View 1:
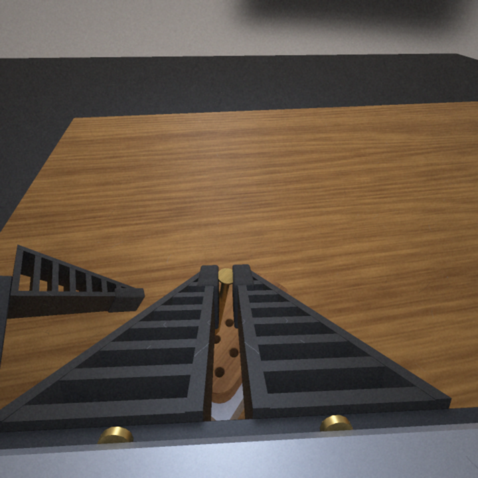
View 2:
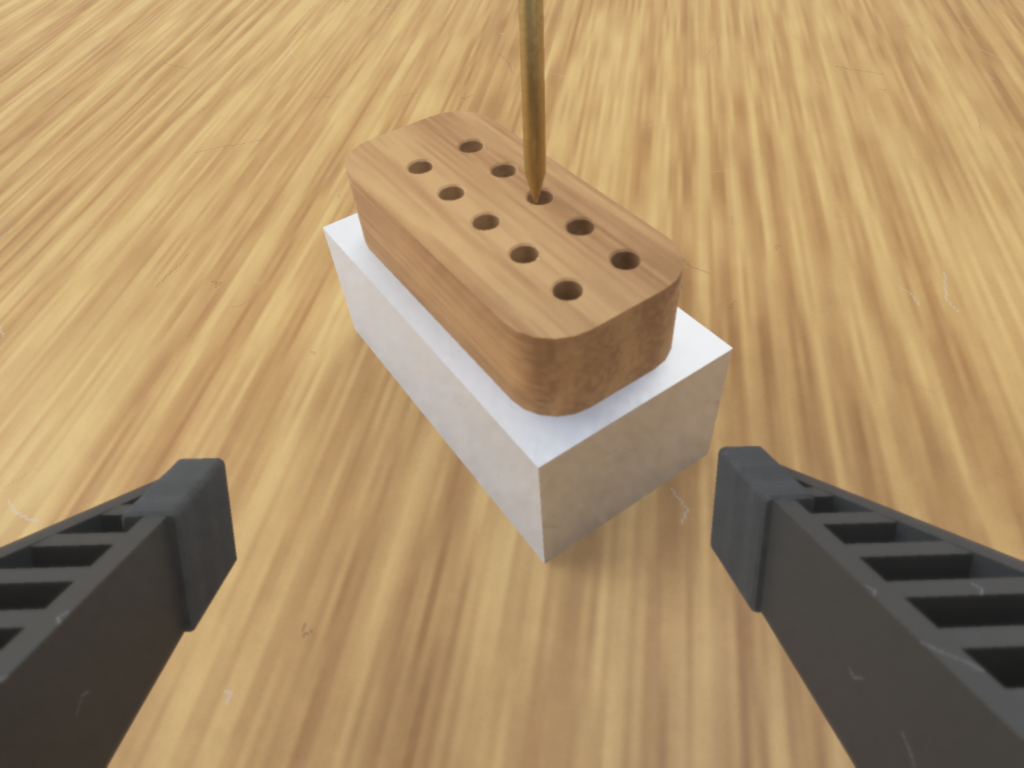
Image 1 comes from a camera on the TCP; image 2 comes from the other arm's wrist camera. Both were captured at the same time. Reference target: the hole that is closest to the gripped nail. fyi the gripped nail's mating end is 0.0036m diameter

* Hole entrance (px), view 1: (216,339)
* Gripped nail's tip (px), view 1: (215,334)
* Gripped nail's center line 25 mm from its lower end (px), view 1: (220,310)
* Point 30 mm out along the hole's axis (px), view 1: (213,313)
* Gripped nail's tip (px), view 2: (535,202)
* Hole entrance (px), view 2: (524,252)
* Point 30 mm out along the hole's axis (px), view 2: (513,93)
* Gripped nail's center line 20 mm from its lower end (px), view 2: (532,80)
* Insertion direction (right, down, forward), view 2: [0.07, 0.67, 0.74]
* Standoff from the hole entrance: 1.12 cm
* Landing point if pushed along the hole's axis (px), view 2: (538,254)
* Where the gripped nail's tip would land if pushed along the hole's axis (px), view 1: (215,343)
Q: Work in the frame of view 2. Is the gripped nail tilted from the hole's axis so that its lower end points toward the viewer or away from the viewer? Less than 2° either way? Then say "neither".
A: Toward
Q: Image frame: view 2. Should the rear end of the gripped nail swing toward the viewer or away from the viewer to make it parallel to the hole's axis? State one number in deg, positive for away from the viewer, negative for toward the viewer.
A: -8
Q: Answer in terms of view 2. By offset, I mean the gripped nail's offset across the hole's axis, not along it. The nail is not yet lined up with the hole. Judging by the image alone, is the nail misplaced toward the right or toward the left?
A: Toward the right
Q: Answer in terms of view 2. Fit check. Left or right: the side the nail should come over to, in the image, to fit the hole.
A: Left
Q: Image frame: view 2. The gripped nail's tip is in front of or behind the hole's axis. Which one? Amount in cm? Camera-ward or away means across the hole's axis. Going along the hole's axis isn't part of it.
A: 0.08 cm in front
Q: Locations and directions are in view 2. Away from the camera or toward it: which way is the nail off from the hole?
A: toward
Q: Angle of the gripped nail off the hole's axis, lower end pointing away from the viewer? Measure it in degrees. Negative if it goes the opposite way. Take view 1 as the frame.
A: 0
